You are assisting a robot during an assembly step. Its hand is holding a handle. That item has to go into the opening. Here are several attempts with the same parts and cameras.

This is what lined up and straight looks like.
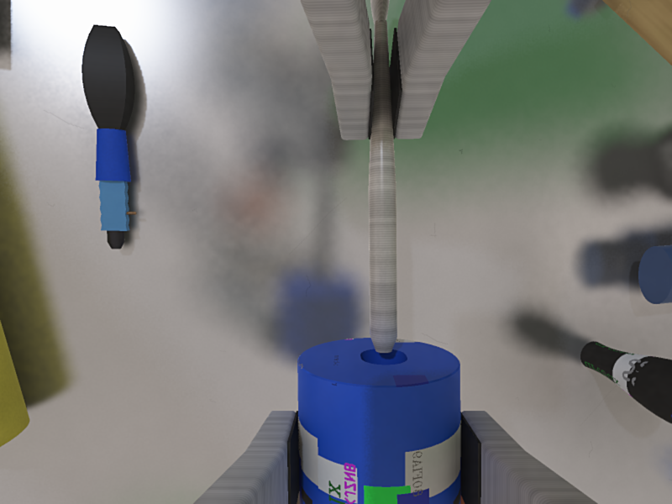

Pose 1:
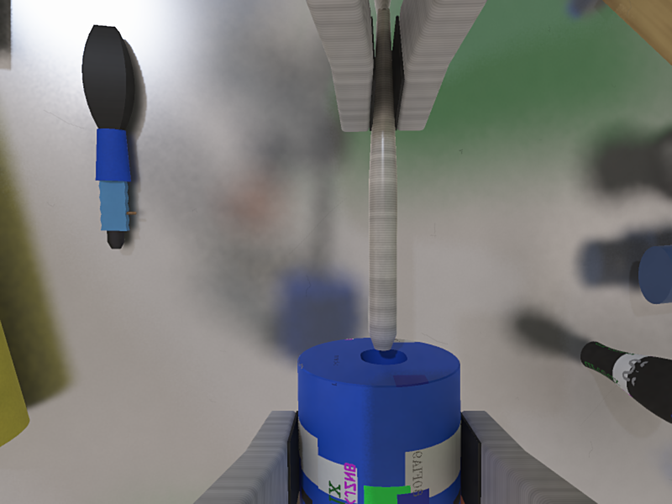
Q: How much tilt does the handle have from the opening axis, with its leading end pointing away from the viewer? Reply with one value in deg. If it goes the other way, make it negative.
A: 0
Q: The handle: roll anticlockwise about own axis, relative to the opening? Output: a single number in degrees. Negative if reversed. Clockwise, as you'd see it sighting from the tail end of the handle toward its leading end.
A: 0
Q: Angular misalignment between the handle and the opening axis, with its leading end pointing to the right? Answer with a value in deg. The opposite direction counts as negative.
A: -1
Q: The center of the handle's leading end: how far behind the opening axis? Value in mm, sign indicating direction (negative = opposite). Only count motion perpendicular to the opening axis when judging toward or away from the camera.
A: -2.9
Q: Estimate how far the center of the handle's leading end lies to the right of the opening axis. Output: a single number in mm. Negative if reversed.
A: -0.3
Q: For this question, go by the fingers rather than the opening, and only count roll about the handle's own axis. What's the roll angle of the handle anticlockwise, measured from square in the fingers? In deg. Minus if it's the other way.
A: 0
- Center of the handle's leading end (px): (382, 347)
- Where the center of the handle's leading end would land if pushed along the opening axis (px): (382, 359)
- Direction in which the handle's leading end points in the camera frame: [0.00, 1.00, 0.03]

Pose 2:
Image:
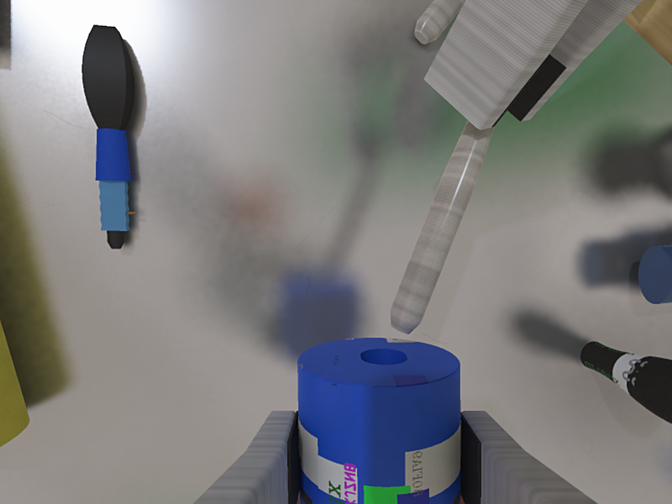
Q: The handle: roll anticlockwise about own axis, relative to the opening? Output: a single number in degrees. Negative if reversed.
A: +32
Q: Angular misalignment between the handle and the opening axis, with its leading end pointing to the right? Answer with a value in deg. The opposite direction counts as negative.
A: -22
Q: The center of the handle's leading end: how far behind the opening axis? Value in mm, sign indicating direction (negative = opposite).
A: +1.1
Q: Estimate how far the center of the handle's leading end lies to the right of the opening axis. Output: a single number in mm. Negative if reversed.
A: +4.4
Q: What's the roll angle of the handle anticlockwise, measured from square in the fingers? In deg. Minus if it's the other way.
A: -19
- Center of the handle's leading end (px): (399, 329)
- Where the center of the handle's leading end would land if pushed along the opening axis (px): (400, 355)
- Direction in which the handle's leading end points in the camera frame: [-0.36, 0.93, 0.03]

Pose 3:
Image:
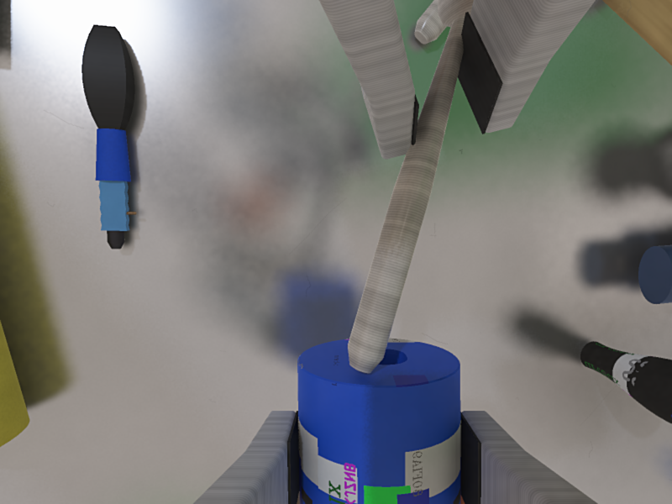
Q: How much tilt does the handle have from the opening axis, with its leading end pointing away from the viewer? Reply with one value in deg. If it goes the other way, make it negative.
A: -5
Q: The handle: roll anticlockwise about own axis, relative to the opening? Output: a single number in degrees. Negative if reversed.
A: +31
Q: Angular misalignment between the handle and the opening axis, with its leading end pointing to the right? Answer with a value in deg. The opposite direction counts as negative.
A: -17
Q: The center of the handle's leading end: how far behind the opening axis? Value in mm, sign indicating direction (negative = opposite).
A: -15.0
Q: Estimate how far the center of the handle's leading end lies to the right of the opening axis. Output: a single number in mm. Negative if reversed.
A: -5.8
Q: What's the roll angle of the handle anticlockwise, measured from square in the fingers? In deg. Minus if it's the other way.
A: +33
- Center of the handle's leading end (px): (360, 368)
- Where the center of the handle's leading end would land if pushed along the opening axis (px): (360, 374)
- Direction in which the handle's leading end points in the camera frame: [-0.29, 0.96, -0.04]
